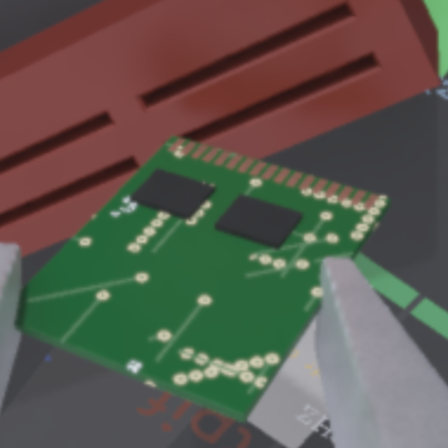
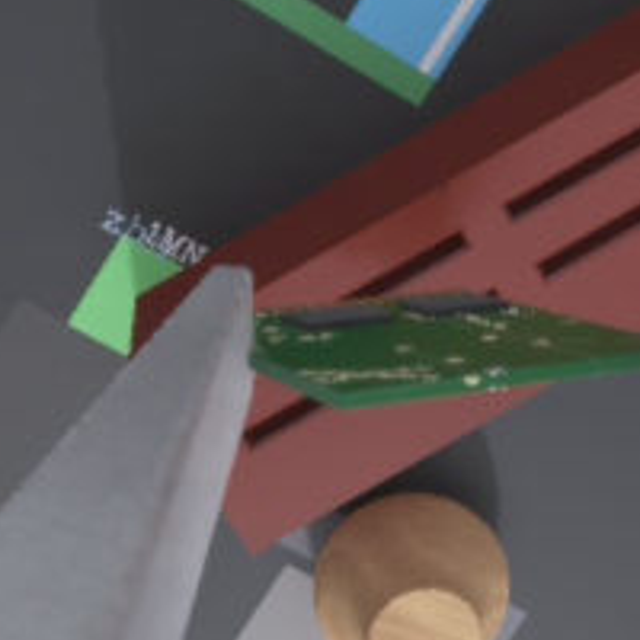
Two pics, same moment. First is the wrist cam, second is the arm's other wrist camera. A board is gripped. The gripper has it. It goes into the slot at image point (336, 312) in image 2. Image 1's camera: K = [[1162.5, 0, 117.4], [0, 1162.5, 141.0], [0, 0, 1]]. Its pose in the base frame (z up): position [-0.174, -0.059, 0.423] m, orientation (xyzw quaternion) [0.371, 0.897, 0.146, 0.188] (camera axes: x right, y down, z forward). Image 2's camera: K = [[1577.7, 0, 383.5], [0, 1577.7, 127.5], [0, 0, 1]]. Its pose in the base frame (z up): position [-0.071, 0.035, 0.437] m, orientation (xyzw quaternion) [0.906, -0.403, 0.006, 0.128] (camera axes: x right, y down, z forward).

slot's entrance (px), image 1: (267, 107)
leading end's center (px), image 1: (276, 168)
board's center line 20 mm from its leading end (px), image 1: (214, 244)
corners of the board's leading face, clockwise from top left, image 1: (172, 134), (390, 197), (390, 206), (173, 143)
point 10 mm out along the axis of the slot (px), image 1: (260, 131)
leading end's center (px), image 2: (320, 309)
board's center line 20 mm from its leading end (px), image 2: (395, 334)
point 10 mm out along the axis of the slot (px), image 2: (344, 341)
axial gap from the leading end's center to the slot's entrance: 12.2 mm
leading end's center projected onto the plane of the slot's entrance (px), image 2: (313, 276)
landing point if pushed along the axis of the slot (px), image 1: (284, 136)
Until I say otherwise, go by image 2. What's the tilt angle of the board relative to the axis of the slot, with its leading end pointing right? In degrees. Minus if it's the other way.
-21
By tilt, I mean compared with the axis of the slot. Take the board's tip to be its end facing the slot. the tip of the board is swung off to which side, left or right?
left
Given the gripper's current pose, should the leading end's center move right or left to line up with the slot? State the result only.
right
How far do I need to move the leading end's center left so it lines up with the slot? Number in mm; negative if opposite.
-1.8
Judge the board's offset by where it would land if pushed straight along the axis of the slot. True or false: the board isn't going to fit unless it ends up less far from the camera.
False
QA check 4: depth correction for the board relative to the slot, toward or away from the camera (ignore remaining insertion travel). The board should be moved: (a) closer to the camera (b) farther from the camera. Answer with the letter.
b
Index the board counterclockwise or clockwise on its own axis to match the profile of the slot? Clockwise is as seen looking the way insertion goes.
counterclockwise
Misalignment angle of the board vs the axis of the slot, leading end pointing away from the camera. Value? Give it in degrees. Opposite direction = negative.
7
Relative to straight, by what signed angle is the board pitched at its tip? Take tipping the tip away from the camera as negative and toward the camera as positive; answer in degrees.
-7°
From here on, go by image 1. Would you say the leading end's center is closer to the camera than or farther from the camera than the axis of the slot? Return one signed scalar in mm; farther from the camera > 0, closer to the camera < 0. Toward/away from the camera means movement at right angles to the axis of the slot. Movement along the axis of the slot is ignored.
4.2
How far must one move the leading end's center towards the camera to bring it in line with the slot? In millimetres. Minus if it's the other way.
4.2
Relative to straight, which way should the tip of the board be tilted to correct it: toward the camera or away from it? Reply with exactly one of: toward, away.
away
